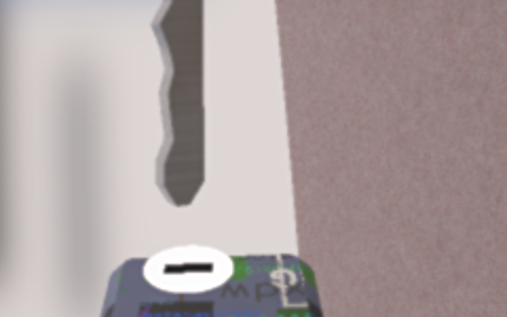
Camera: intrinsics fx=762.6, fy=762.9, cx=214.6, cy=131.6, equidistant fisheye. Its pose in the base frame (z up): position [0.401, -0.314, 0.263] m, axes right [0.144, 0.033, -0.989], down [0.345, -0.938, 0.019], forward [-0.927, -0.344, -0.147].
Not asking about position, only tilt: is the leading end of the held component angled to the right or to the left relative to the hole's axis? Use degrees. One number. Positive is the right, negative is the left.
-2.2
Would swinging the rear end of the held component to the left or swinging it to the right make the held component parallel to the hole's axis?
Left
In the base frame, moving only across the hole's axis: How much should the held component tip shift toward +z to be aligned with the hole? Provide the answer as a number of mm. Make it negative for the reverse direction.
-0.9
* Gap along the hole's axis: 11.2 mm
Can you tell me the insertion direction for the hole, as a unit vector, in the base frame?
[0.00, -1.00, -0.07]
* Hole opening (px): (188, 268)
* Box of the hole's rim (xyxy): [162, 262, 214, 274]
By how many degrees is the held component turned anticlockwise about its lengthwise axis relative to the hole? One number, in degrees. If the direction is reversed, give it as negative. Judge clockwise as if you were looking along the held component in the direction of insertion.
31.2
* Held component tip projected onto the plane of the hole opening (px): (183, 276)
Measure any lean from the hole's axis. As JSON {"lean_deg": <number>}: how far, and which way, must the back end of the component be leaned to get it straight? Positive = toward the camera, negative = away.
{"lean_deg": 12.3}
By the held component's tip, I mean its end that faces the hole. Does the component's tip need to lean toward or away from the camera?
It needs to lean away from the camera.
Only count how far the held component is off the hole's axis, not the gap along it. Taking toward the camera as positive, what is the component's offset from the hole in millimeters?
2.1 mm
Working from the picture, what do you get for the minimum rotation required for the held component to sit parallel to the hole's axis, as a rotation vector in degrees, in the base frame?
[3, 1, -12]
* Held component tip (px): (179, 204)
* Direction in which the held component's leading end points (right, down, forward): [0.01, 0.99, 0.14]
